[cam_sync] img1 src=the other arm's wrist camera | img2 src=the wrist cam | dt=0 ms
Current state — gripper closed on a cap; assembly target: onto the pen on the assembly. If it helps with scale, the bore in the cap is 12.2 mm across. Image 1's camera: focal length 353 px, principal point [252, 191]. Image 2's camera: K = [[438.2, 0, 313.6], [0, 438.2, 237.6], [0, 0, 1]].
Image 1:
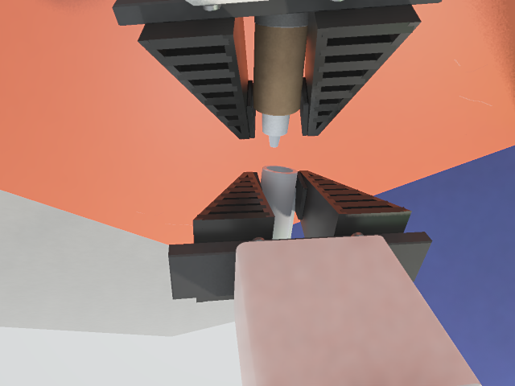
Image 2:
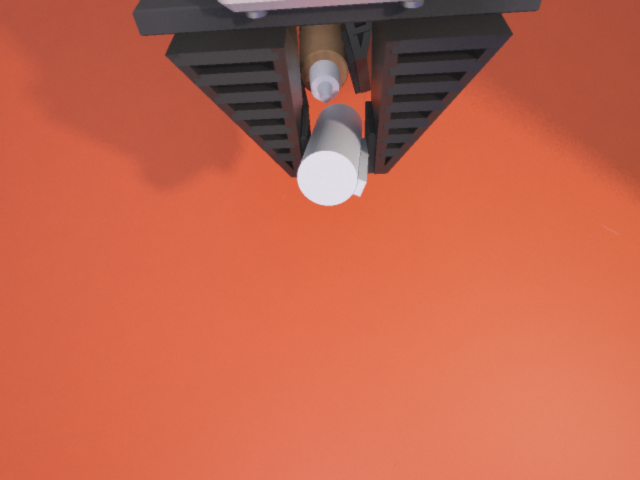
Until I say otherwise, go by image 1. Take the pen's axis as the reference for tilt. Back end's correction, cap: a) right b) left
a
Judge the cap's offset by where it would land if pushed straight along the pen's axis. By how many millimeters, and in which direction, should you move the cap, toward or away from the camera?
3.5 mm toward the camera
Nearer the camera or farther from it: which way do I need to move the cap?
Nearer the camera.
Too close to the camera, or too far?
Too far.
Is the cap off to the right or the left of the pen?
It's off to the right.
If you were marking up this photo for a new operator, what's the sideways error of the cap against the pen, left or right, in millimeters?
Right, 3.3 mm
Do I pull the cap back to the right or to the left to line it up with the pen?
left
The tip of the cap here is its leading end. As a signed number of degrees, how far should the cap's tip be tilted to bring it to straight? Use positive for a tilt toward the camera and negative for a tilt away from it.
+18°
